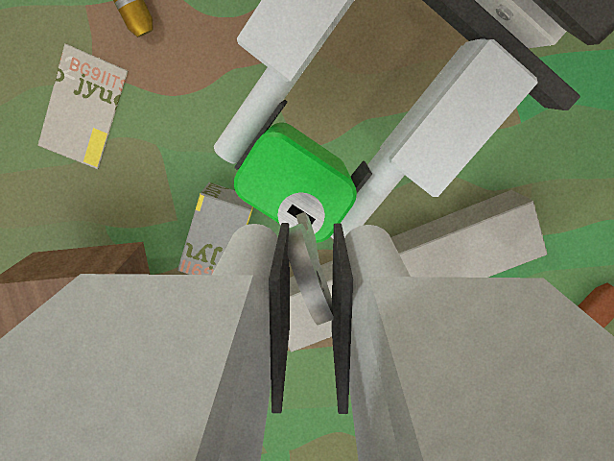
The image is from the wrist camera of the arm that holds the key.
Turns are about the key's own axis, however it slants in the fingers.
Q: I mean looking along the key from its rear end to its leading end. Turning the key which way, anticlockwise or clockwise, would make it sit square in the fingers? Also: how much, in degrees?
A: Clockwise, 21.1°
